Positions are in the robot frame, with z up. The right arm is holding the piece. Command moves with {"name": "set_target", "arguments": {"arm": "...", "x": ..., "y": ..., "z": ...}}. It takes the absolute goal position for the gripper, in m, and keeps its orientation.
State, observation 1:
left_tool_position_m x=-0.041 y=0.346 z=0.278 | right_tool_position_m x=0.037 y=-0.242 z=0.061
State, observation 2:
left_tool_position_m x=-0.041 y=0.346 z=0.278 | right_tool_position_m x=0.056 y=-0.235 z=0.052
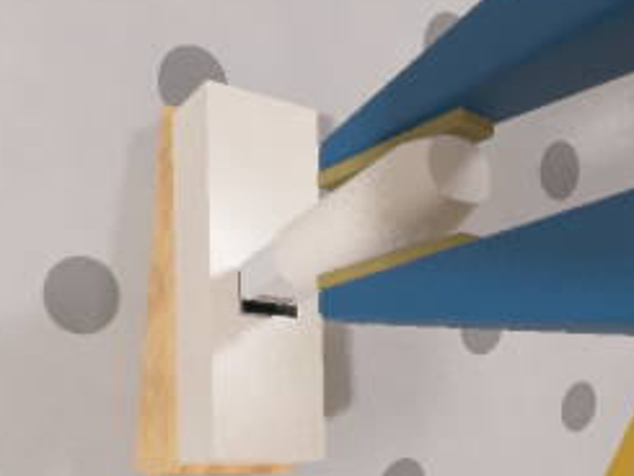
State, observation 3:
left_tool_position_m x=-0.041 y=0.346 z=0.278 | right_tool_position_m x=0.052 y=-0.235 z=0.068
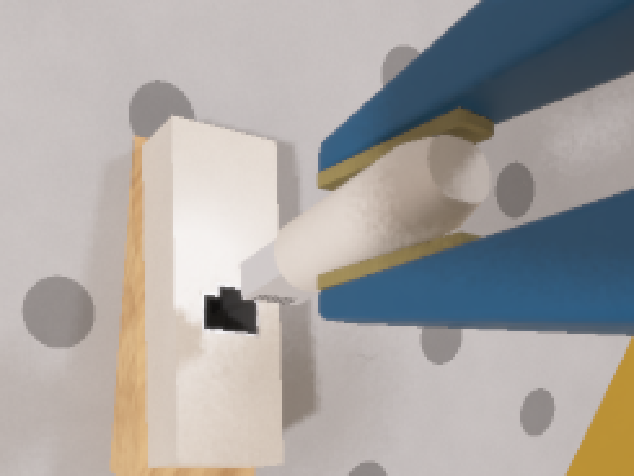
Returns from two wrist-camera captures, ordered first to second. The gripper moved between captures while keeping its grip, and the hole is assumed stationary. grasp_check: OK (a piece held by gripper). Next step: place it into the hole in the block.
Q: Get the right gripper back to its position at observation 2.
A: {"name": "set_target", "arguments": {"arm": "right", "x": 0.056, "y": -0.235, "z": 0.052}}
